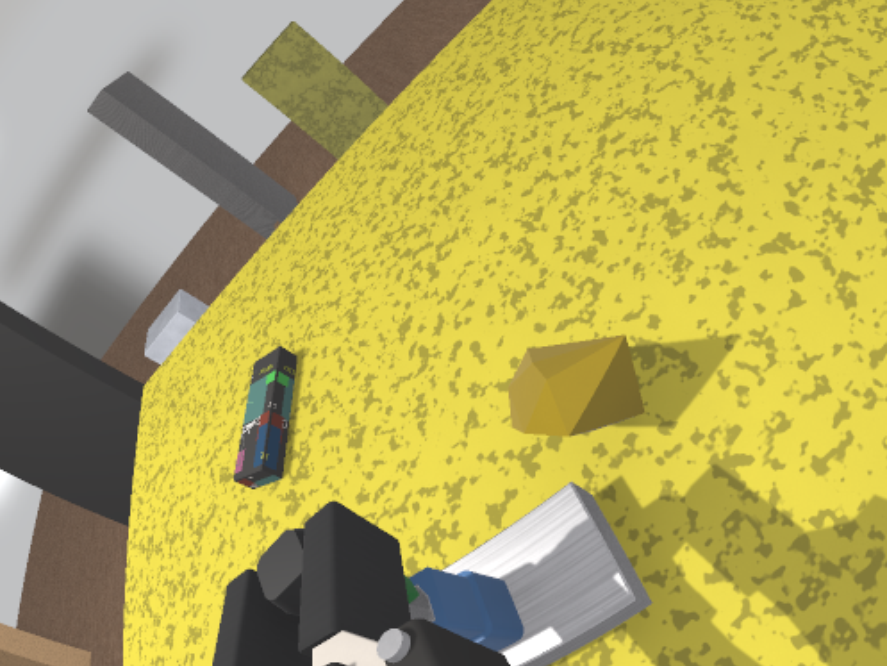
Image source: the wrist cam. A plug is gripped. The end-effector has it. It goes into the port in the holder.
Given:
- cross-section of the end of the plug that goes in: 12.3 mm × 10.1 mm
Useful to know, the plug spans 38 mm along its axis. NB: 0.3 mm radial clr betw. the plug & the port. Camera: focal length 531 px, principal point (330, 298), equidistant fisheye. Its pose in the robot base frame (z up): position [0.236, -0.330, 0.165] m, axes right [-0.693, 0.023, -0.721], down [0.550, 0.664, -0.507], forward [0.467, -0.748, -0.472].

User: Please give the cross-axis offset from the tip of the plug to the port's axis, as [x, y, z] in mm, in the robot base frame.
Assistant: [-1.5, 4.3, 0.0]

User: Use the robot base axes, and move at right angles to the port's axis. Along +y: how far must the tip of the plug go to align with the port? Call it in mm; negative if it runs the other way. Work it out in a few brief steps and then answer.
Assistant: Move toward the bottom of the picture ≈ 3.4 mm, along [0.40, 0.92, 0.00]
Move to the far side ≈ -3.1 mm, along [0.92, -0.40, 0.00]
y: 3.4 × 0.92 + -3.1 × -0.4 = 4.4 mm
Answer: 4.4

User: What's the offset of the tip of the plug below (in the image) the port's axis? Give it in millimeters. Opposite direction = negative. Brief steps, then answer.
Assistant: Tip at (395, 595), port at (408, 611)
Gap along the axis ≈ 3.0 mm
Pushed straight in, it lands at (403, 597)
Its miss has a component of 12.6 px toward the top of the picture
Scale that way ≈ 3.73 px/mm
Offset = 12.6 / 3.73 = 3.4 mm
Answer: -3.4

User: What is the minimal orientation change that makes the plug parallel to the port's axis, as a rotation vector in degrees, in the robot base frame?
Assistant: [0, 1, 0]

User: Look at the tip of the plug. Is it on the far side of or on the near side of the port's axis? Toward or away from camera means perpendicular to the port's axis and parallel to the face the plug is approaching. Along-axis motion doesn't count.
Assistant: Far side

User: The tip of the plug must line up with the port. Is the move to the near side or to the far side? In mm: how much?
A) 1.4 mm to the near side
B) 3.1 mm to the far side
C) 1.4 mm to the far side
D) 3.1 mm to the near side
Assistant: D

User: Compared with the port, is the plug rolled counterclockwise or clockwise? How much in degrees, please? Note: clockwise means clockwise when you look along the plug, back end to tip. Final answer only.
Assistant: 15 degrees counterclockwise

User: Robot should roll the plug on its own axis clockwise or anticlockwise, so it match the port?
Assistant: clockwise

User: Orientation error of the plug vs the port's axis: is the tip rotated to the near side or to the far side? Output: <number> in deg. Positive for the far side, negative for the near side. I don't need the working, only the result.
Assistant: 1

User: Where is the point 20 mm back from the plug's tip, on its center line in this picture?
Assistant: (340, 582)

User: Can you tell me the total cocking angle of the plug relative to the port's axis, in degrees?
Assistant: 1
